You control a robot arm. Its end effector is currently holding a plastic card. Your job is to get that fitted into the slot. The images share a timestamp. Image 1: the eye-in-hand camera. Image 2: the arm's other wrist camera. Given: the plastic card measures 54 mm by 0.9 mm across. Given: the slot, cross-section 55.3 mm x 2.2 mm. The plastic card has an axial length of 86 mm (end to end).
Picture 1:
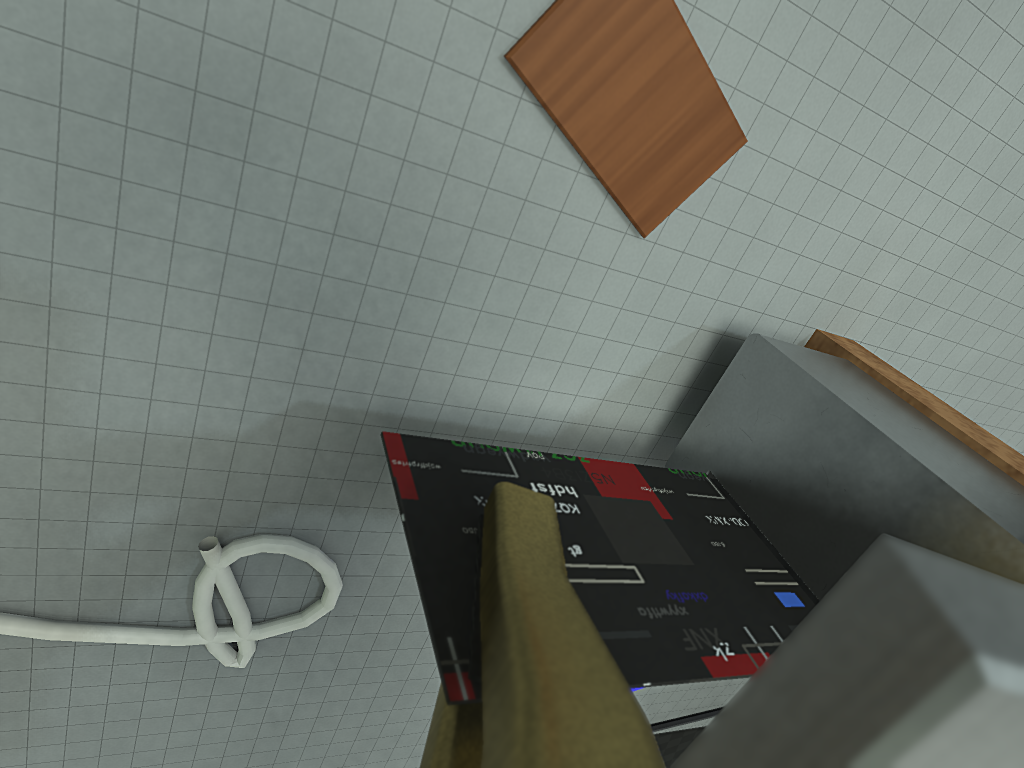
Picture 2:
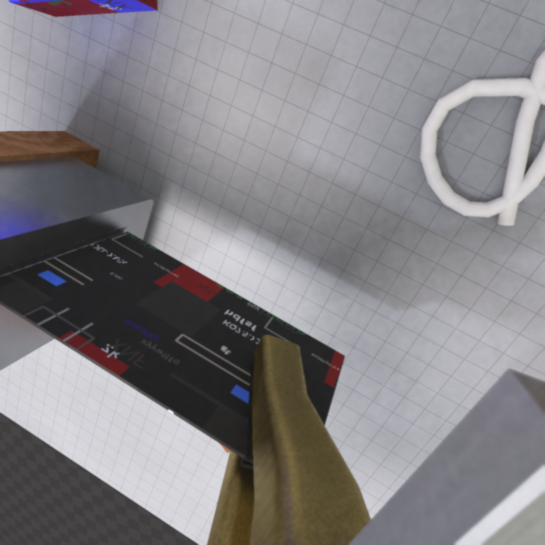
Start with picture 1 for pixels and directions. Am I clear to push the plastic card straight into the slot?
Yes. It's lined up and straight, so push it straight in.
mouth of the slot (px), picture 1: [775, 557]
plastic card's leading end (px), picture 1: [772, 555]
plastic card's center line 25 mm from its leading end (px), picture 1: [690, 552]
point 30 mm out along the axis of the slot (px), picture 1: [676, 553]
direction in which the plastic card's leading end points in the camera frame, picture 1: [0.87, 0.16, 0.47]
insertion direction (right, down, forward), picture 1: [0.87, 0.16, 0.47]
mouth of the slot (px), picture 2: [63, 251]
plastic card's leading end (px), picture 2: [67, 253]
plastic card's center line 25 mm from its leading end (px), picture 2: [137, 295]
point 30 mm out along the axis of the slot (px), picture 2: [149, 302]
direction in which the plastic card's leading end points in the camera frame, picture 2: [-0.87, -0.48, 0.13]
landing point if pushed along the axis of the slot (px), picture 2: [64, 252]
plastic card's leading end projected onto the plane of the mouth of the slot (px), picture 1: [775, 555]
